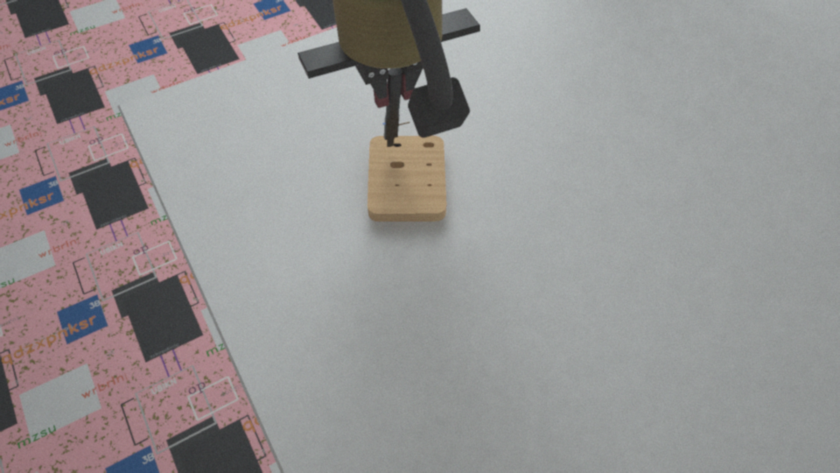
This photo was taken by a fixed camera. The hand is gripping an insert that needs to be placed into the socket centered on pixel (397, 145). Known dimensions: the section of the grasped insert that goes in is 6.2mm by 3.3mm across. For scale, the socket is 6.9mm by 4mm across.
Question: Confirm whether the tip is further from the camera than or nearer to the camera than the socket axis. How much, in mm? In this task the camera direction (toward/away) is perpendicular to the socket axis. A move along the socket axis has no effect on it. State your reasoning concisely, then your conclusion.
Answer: Tip at [390, 145], socket at [397, 145]
Gap along the axis ≈ 8.5 mm
Pushed straight in, it lands at [390, 152]
Its miss has a component of 7.0 px nearer to the camera
Scale that way ≈ 0.94 px/mm
Offset = 7.0 / 0.94 = 7.4 mm
Final answer: nearer, 7.4 mm

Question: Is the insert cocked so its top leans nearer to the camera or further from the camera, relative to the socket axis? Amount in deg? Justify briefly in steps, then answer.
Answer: Tip at [390, 145]
50 mm back along its center line: [393, 99]
If it were straight, that would be at [388, 100]
The difference has a component of 1.6 px further from the camera
At about 0.98 px/mm, that's 1.6 / 0.98 = 1.6 mm
Its top leans asin(1.6 / 50) = 2° that way, so its tip points nearer to the camera
Final answer: further, 2°

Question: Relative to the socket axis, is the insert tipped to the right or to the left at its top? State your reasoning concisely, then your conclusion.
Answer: Tip at [390, 145]
50 mm back along its center line: [393, 99]
If it were straight, that would be at [388, 100]
The difference has a component of 5.4 px to the right
At about 1.35 px/mm, that's 5.4 / 1.35 = 4.0 mm
Its top leans asin(4.0 / 50) = 5° that way, so its tip points to the left
Final answer: right
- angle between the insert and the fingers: 7°
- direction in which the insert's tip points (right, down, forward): [-0.10, 0.57, 0.82]
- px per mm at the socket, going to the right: 1.2
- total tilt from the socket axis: 5°
